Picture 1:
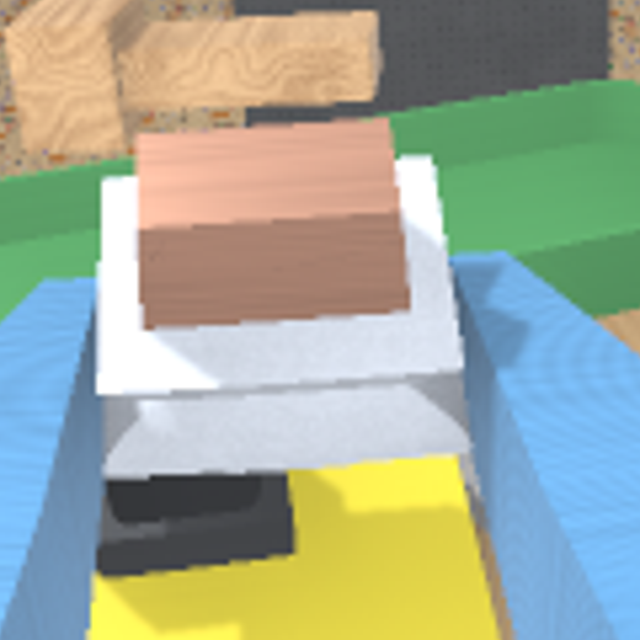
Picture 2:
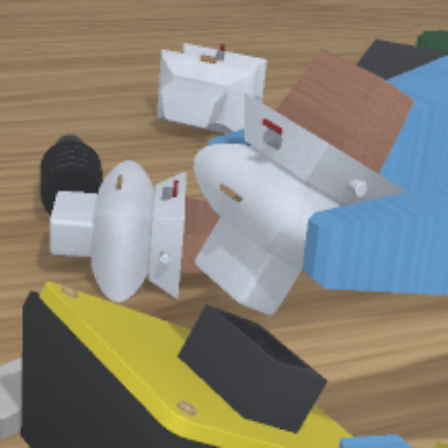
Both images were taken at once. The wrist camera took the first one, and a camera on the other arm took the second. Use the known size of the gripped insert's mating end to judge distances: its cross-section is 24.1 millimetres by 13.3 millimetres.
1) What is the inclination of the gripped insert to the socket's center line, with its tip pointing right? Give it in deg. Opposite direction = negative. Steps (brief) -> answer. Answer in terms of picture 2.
Tip at (235, 291)
50 mm back along its center line: (348, 104)
If it were straight, that would be at (342, 100)
The difference has a component of 7.2 px right
At about 4.43 px/mm, that's 7.2 / 4.43 = 1.6 mm
Its rear end leans asin(1.6 / 50) = 2° that way, so its tip points left
=> -2
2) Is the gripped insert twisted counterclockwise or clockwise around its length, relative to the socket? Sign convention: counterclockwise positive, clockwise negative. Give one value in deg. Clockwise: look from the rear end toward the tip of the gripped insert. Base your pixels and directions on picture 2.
-5
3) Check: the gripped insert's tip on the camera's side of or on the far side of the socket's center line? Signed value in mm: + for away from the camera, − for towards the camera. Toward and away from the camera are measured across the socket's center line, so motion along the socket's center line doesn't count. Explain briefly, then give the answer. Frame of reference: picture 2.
Picture 2: tip at (235, 291), socket at (266, 342)
Picture 1: tip at (286, 427), socket at (181, 473)
Let g be the gap along the axis, d the offset away from picture 2's camera, and s the offset to the right in picture 2
s ≈ -12.0 mm
In picture 2 it looks 6.6 mm out along the axis: 0.98 g + 0.18 d = 6.6
In picture 1 it looks 2.7 mm out along the axis: 0.43 g - 0.69 d - 0.58 s = 2.7
Solving: g = 5.0 mm, d = 9.3 mm
=> 9.3
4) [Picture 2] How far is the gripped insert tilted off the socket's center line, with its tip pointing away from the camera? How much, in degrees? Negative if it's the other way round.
-1
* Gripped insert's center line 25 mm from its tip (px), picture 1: (279, 338)
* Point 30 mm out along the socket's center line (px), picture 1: (155, 364)
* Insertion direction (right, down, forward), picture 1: [0.02, 0.63, 0.77]
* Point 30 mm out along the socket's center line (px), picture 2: (332, 226)
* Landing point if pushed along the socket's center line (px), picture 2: (224, 310)
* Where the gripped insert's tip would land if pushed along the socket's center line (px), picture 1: (287, 444)
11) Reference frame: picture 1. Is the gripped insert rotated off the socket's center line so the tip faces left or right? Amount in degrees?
1° right
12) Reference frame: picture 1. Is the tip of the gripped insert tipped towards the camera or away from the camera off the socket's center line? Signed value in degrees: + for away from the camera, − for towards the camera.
2
